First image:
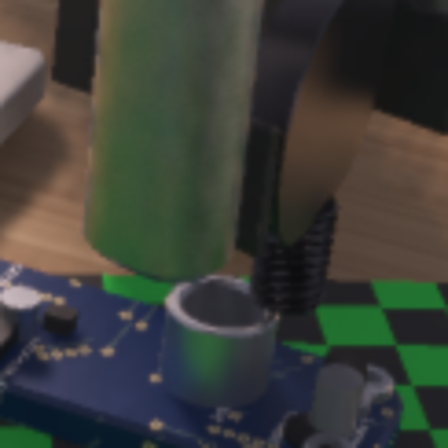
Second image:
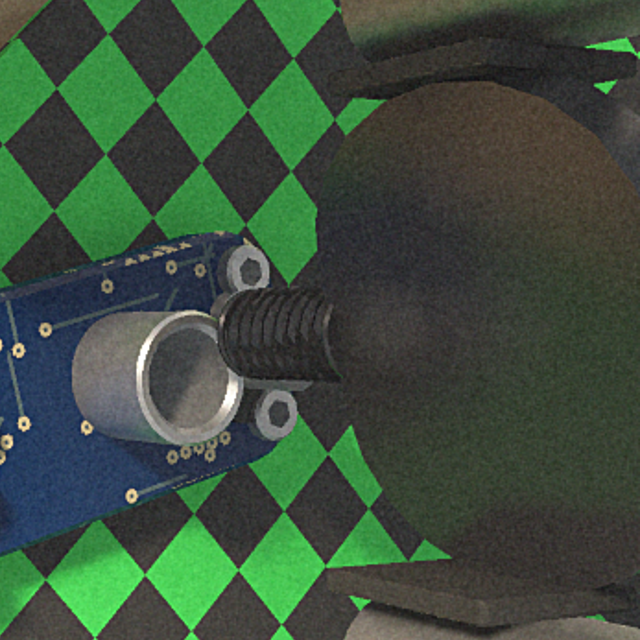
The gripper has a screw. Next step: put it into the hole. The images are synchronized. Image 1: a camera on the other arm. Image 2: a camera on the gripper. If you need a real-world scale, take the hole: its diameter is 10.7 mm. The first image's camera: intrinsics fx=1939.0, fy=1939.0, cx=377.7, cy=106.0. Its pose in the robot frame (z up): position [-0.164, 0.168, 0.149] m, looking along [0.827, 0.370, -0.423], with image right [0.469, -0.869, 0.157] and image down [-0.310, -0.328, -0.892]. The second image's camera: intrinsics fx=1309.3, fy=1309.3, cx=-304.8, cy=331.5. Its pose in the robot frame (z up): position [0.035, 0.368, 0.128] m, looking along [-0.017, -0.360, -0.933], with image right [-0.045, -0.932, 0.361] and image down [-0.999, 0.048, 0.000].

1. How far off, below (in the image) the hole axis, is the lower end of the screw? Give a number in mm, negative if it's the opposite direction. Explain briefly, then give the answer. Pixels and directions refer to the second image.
Leading end at [250, 333], hole at [193, 378]
Gap along the axis ≈ 1.6 mm
Pushed straight in, it lands at [239, 333]
Its miss has a component of 46.0 px up in the image
Scale that way ≈ 9.32 px/mm
Offset = 46.0 / 9.32 = 4.9 mm
So: -4.9

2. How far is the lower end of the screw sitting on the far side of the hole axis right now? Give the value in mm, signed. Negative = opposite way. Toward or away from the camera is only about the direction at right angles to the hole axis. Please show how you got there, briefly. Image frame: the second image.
The second image: leading end at [250, 333], hole at [193, 378]
The first image: leading end at [285, 297], hole at [223, 304]
Let g be the gap along the axis, d the offset away from the second image's camera, and s the offset downward in the second image
s ≈ -4.9 mm
In the second image it looks 5.5 mm out along the axis: 0.67 g + 0.74 d + 0.02 s = 5.5
In the first image it looks 1.9 mm out along the axis: 0.85 g - 0.28 d - 0.44 s = 1.9
Solving: g = 1.7 mm, d = 6.0 mm
So: +6.0
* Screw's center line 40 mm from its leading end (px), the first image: [329, 13]
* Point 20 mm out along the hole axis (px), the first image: [243, 167]
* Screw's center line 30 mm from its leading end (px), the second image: [513, 332]
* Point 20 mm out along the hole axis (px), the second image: [348, 385]
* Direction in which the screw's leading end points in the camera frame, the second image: [-0.35, 0.01, 0.94]
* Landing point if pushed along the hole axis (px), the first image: [283, 308]
